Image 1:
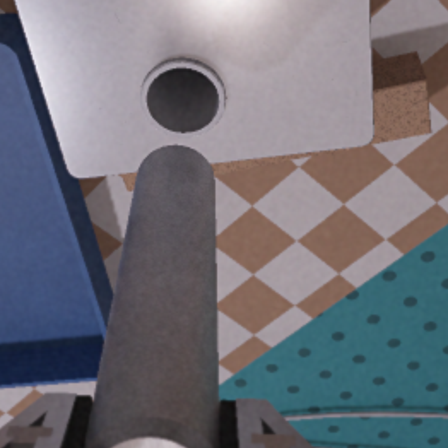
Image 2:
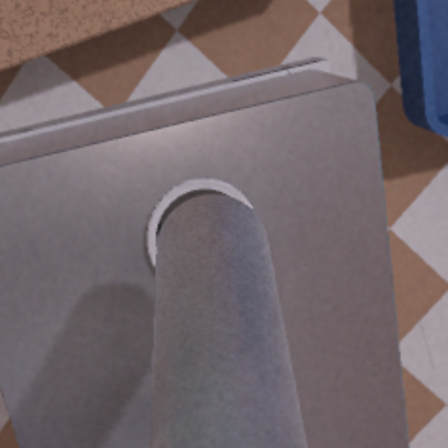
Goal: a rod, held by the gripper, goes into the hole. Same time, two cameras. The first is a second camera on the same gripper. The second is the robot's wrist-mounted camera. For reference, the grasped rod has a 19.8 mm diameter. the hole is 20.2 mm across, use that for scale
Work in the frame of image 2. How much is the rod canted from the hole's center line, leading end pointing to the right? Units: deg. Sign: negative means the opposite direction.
1

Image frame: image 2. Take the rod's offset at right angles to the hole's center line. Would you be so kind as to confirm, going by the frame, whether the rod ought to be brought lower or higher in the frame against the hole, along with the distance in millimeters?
Lower, 5.0 mm

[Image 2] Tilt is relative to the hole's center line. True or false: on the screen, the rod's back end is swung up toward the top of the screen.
False

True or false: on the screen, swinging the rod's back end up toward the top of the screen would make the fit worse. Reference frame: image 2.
False

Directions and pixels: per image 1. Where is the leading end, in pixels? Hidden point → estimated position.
(175, 179)

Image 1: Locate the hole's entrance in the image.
(182, 101)

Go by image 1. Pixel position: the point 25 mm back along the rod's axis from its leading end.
(172, 221)

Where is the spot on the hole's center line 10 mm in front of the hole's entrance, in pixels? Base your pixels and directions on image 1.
(180, 119)

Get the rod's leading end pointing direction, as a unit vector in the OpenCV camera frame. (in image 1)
[0.02, -0.49, 0.87]

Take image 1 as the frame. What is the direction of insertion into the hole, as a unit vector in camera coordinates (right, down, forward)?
[0.05, -0.65, 0.76]

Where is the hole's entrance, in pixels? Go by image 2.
(203, 239)

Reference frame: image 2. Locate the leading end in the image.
(211, 245)

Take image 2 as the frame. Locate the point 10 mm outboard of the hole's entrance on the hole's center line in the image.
(206, 249)

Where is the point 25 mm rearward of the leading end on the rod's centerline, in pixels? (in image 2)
(217, 310)

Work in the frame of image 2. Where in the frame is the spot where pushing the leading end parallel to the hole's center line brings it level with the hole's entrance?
(202, 215)

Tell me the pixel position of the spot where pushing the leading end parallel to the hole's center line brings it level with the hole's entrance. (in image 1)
(182, 117)

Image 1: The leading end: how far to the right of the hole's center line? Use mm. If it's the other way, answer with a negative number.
0.5
